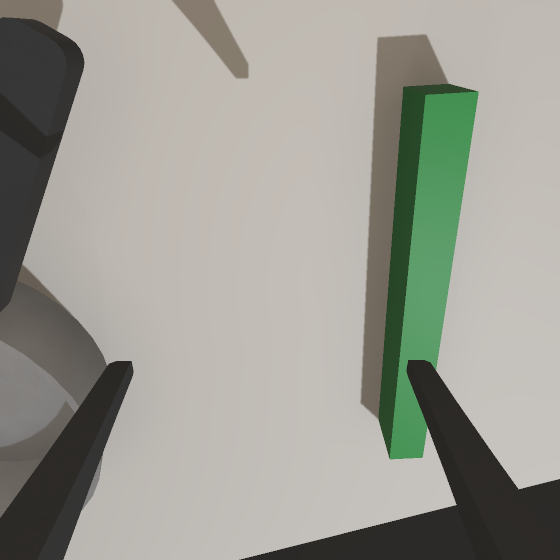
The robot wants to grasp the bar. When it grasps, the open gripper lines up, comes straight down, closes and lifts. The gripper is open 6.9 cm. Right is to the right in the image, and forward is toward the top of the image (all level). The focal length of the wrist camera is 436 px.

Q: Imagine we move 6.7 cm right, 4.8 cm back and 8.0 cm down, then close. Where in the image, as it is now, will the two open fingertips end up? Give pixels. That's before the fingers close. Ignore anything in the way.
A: (342, 332) and (489, 332)

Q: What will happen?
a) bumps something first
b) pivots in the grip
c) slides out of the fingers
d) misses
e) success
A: e

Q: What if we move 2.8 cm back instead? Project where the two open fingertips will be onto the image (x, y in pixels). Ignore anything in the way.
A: (149, 444) and (393, 442)

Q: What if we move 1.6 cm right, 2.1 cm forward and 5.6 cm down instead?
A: (215, 210) and (418, 210)
